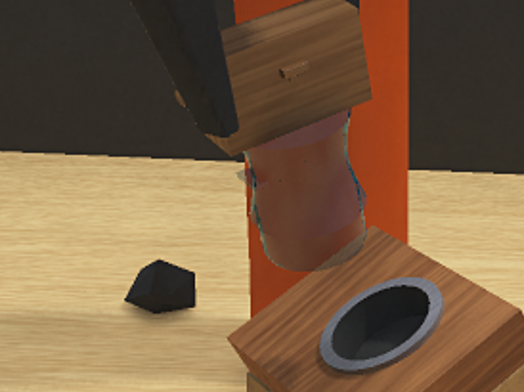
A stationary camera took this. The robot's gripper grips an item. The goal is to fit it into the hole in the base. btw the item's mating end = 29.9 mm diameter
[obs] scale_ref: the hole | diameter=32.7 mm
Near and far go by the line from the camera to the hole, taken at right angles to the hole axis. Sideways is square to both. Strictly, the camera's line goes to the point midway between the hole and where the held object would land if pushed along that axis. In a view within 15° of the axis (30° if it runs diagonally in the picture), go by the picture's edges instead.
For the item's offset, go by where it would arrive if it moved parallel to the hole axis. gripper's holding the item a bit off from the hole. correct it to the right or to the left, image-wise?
to the right
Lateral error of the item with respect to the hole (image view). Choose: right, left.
Left
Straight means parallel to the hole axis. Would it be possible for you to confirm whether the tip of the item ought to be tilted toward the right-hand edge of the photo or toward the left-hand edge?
It ought to be tilted toward the right-hand edge.
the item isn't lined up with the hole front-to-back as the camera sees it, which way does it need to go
forward, toward the camera
